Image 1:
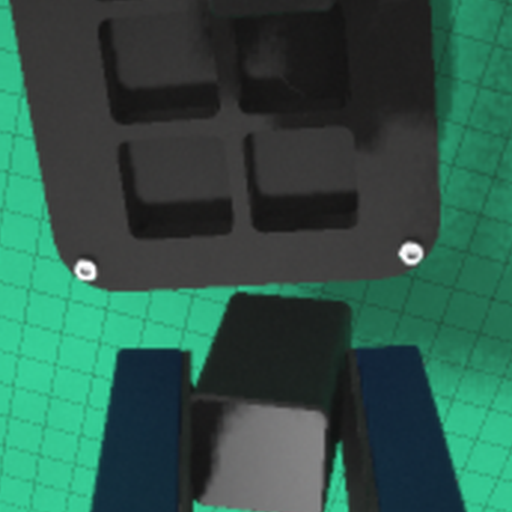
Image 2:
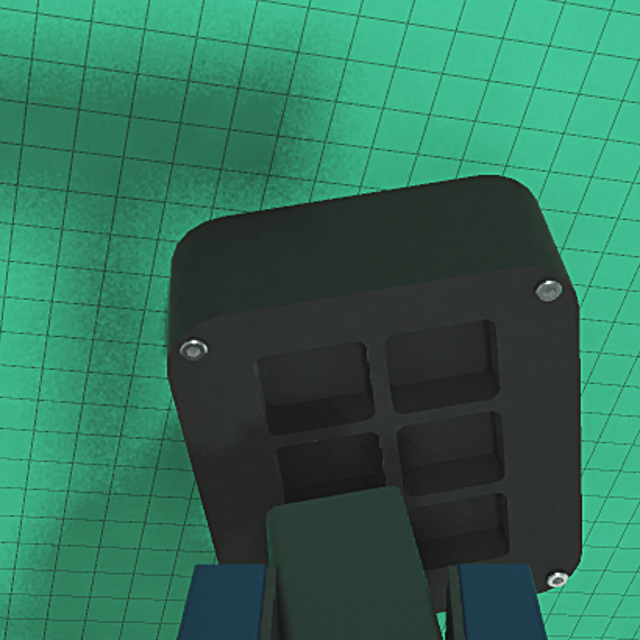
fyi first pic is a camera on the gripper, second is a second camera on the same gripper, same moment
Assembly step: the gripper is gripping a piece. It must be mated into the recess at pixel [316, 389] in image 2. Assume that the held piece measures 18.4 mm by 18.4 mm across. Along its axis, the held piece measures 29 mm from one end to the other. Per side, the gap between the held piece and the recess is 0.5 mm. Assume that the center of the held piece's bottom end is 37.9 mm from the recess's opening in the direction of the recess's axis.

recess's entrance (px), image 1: (301, 180)
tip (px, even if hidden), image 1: (289, 348)
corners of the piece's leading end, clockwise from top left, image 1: (233, 292), (349, 302), (344, 401), (233, 390)
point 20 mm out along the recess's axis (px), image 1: (295, 228)
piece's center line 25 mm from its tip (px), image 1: (262, 444)
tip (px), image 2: (334, 538)
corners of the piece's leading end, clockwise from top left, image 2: (268, 506), (396, 484), (395, 568), (274, 591)
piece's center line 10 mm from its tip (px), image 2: (348, 604)
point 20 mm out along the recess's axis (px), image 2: (326, 486)
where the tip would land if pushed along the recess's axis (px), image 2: (312, 339)
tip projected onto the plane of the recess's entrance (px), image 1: (302, 240)
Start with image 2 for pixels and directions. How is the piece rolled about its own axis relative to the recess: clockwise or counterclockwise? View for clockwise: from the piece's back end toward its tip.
clockwise
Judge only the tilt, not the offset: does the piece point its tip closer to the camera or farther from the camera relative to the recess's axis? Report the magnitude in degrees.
farther, 1 deg
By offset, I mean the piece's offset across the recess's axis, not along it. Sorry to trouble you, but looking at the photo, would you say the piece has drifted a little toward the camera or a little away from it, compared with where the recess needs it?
toward
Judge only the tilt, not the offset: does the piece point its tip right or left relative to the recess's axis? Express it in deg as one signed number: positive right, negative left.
-5
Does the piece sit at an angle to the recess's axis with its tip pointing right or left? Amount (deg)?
left, 5 deg
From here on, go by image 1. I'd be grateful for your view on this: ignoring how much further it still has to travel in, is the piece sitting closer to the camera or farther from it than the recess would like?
farther
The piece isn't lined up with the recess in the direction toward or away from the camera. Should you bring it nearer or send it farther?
Nearer
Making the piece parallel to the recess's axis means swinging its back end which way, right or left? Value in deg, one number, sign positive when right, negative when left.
5
